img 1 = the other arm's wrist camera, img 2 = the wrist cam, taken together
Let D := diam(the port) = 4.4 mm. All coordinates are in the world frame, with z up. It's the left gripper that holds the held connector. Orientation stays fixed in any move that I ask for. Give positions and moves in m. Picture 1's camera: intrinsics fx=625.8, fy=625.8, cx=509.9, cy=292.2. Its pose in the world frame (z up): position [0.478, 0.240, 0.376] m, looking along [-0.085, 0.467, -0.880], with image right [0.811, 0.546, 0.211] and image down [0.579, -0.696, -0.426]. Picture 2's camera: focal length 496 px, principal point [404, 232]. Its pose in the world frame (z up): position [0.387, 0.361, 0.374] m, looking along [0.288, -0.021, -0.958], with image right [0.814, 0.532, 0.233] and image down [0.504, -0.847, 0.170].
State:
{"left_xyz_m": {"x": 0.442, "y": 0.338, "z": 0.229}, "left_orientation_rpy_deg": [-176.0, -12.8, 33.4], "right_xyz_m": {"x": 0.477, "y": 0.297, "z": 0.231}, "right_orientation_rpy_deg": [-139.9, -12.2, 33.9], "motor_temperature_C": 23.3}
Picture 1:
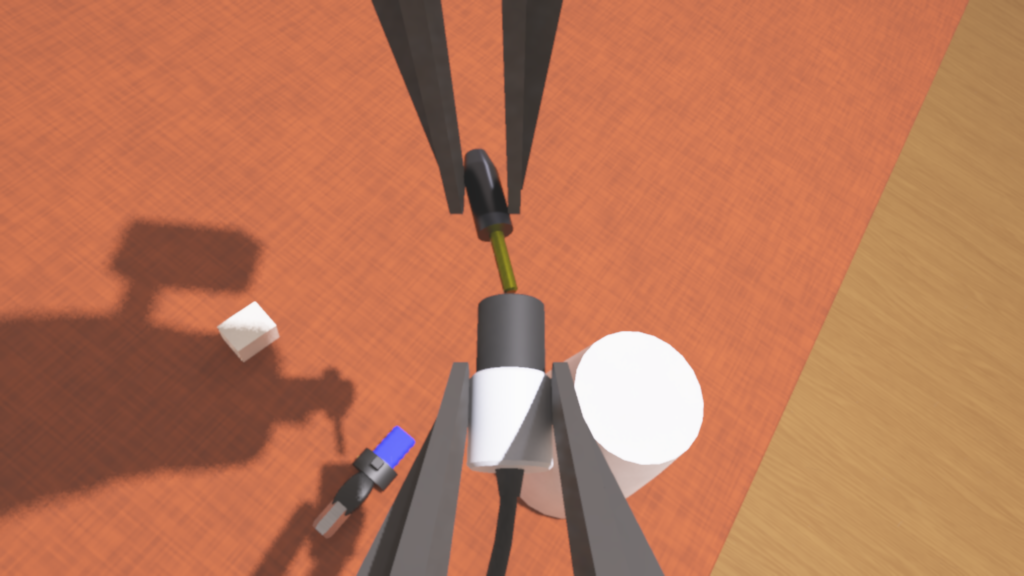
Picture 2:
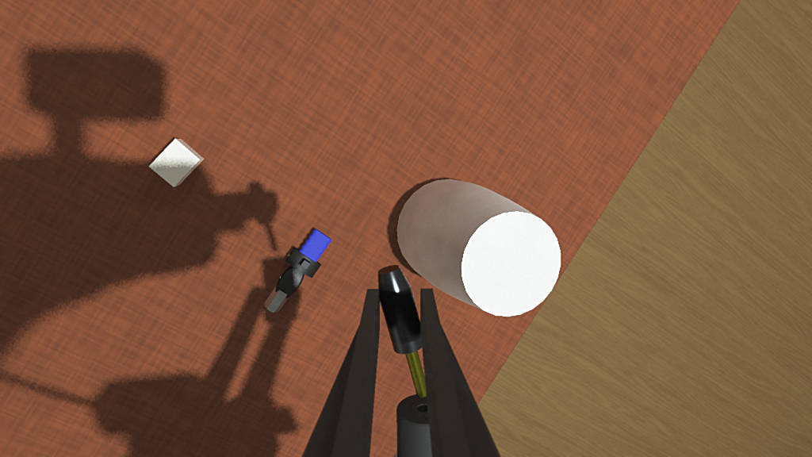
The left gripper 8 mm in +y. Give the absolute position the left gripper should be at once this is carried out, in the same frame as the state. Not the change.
{"x": 0.442, "y": 0.346, "z": 0.229}
